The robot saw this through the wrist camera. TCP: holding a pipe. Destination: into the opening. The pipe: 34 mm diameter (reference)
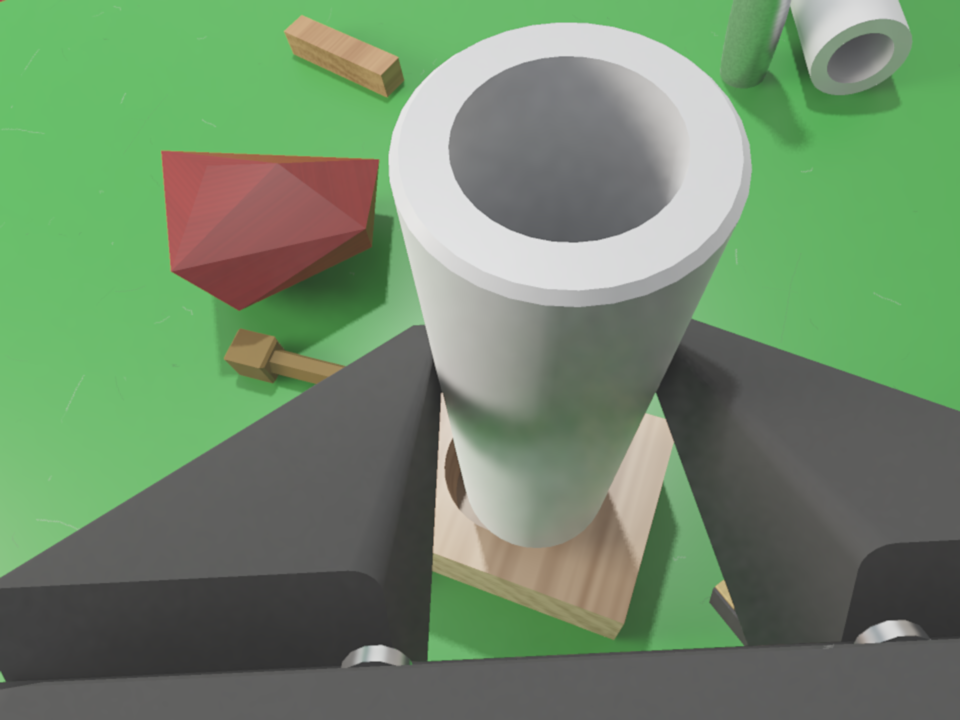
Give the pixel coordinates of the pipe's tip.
(535, 476)
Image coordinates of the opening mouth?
(511, 465)
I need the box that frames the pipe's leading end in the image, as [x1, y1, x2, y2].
[465, 411, 605, 547]
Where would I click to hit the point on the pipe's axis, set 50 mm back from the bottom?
(542, 399)
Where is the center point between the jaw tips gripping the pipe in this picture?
(540, 333)
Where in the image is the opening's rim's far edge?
(499, 403)
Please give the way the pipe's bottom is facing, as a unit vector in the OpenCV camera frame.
[0.04, 0.42, 0.90]
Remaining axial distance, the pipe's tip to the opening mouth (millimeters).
8.0 mm
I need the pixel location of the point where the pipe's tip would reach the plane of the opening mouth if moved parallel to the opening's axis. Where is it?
(536, 485)
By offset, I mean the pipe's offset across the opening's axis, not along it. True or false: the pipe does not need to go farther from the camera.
False
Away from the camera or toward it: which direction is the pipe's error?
Toward the camera.
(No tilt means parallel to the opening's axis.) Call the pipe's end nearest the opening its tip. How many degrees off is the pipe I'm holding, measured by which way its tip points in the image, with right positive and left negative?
-3.7°
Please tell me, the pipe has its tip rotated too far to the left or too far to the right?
Too far to the left.
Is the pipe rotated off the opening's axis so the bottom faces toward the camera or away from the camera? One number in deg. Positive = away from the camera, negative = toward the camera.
+2.2
